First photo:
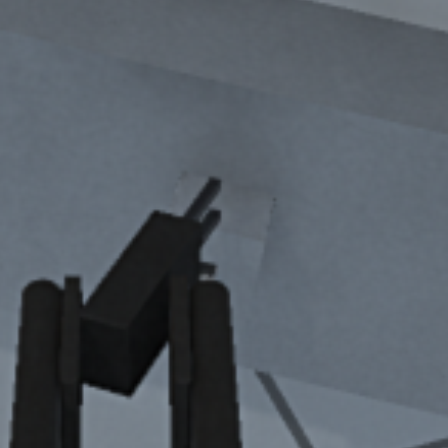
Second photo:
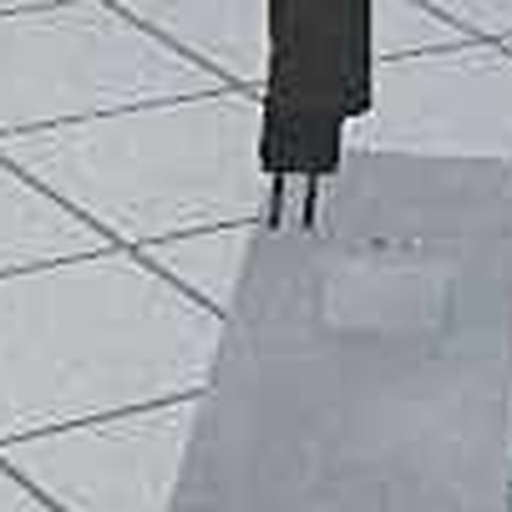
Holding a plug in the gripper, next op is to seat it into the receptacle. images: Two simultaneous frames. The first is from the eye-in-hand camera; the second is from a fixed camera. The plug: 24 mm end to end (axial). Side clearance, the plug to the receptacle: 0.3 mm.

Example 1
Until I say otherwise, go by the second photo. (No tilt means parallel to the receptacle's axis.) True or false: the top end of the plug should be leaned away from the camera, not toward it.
True
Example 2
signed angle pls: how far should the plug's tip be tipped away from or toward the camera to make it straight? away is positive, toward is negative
-14.0°
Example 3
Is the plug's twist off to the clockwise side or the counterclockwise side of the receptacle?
counterclockwise
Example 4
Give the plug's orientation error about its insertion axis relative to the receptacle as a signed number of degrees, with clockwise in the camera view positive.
-9.4°
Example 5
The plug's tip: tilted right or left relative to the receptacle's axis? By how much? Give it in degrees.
4.6° left
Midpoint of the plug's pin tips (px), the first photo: (216,198)
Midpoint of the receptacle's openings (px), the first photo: (203,285)
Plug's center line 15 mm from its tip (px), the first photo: (148,293)
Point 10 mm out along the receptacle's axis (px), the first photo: (186,347)
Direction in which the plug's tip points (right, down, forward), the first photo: [0.42, -0.59, 0.69]
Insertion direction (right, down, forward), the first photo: [0.18, -0.59, 0.79]
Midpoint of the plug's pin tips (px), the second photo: (289,225)
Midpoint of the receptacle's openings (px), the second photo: (392,242)
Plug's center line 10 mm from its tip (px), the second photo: (299,150)
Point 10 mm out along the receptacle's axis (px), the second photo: (395,156)
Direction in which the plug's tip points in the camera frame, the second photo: [-0.19, 0.81, 0.56]
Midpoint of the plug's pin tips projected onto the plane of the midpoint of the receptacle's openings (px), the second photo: (289,238)
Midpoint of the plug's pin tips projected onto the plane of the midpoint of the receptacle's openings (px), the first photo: (218,189)
